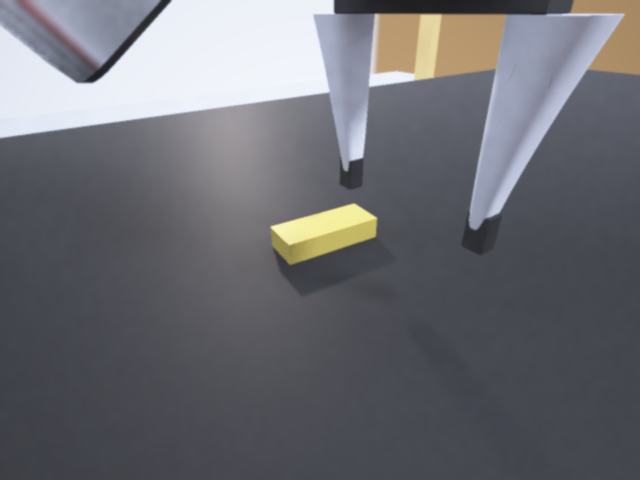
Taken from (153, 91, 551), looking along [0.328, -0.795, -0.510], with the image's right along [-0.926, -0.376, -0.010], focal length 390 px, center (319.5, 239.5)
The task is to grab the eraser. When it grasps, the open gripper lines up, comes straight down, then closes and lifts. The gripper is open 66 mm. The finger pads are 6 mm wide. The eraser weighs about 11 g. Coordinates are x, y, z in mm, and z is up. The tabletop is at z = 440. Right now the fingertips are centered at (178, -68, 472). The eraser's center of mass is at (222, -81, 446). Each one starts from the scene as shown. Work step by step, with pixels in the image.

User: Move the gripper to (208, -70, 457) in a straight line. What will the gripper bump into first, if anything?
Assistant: Path of the gripper's tip: (404, 211) to (342, 228)
Height above the table: 32 mm to 17 mm
Nothing is in the way.
Answer: Nothing

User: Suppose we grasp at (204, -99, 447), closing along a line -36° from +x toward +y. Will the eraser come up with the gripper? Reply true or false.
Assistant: Open fingertips: (332, 200) and (405, 246)
Their height above the table: 7 mm
Way in: clear.
The fingers overlap it by 5 mm from their tips.
Width at the pads: 21 mm
Once gripped, the pads press on it head-on.
Weight: about 11 g
Center of mass: (324, 231), 25 mm horizontally from the middle of where it's gripped
The pads can hold that.
Answer: true

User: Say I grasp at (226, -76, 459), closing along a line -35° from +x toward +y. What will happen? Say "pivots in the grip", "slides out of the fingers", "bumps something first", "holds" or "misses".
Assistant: Open fingertips: (283, 192) and (351, 240)
Their height above the table: 19 mm
Way in: clear.
Between the pads: nothing. They close 7 mm short of it.
Answer: misses

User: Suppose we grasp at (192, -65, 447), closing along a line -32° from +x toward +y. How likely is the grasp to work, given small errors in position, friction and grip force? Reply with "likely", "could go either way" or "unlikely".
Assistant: Open fingertips: (327, 229) and (419, 289)
Their height above the table: 7 mm
Way in: a finger hits the eraser at (332, 218).
Answer: unlikely

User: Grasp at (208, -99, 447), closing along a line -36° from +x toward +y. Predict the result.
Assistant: Open fingertips: (326, 199) and (398, 245)
Their height above the table: 7 mm
Way in: clear.
The fingers overlap it by 4 mm from their tips.
Width at the pads: 21 mm
Once gripped, the pads press on it head-on.
Weight: about 11 g
Center of mass: (324, 231), 22 mm horizontally from the middle of where it's gripped
The pads can hold that.
Answer: It's held firmly, and lifts cleanly.
